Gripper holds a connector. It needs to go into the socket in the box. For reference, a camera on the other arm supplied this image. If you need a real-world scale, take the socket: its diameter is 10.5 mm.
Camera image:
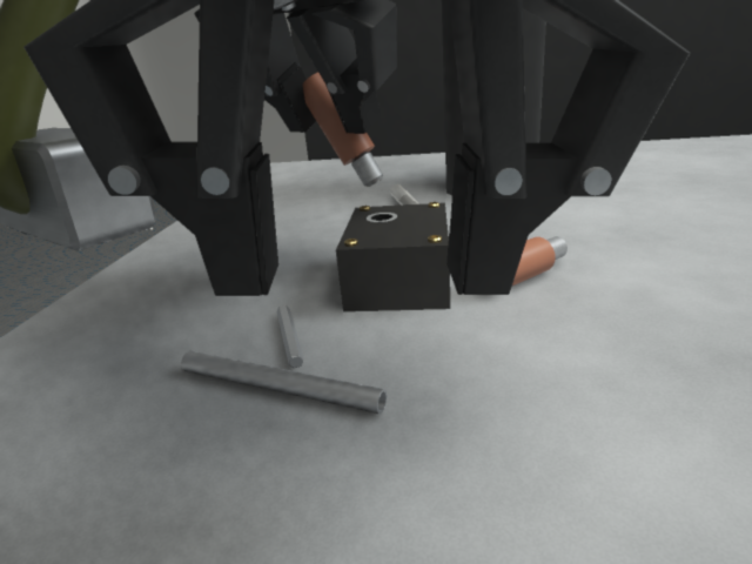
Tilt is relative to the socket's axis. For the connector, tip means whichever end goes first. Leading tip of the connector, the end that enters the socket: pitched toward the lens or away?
Toward the lens
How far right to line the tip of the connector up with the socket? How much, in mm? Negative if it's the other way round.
1.6
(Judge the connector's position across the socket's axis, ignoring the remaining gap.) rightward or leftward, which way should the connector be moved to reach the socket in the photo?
rightward
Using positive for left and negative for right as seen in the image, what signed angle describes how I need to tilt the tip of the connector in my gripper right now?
27°
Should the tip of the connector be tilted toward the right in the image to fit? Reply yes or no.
no
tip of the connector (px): [375, 182]
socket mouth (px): [381, 217]
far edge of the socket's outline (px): [381, 213]
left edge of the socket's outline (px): [370, 218]
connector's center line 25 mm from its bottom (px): [346, 134]
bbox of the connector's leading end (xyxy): [368, 178, 382, 187]
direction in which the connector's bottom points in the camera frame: [0.52, 0.84, 0.11]
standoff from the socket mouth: 15.6 mm
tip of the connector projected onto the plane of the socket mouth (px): [378, 216]
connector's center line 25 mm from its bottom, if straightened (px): [370, 125]
